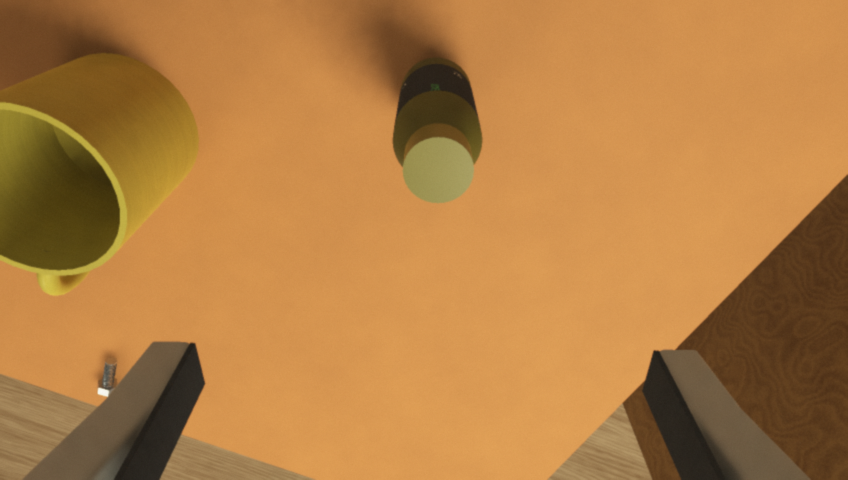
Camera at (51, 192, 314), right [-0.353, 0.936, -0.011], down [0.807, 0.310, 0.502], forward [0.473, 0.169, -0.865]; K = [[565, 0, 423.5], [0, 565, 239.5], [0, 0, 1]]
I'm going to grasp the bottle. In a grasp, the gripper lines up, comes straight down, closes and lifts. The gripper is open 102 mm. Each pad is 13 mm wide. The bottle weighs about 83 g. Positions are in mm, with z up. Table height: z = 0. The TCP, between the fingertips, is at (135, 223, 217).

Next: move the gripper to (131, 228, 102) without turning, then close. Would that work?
Yes.

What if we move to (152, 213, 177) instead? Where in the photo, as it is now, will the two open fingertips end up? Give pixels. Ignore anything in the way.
(206, 301) and (545, 306)

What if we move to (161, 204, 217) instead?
(105, 415) and (523, 422)

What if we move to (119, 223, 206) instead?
(228, 281) and (670, 288)

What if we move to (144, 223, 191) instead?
(228, 321) and (599, 327)
